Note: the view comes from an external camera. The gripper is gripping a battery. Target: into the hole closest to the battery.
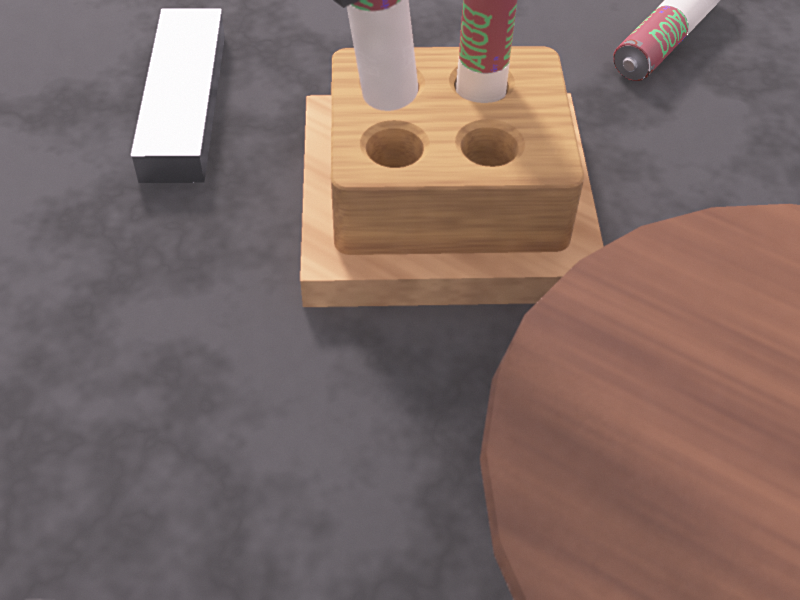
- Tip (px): [390, 91]
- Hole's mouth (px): [394, 143]
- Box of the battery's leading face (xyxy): [363, 72, 417, 111]
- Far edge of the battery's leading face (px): [390, 72]
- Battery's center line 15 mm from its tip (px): [381, 30]
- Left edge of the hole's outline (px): [365, 143]
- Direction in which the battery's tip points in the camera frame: [0.10, 0.54, 0.83]
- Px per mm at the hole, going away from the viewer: 3.5
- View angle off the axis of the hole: 48 degrees
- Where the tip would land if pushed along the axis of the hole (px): [389, 145]

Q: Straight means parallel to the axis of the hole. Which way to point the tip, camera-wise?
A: Toward the camera.

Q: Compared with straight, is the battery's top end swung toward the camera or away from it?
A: The top end is swung toward the camera.

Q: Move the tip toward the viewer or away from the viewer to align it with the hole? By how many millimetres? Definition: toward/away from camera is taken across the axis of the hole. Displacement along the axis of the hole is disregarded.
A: 0.5 mm away

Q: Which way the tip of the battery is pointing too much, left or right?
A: It points too much to the right.

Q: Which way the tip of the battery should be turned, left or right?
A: It should be turned to the left.
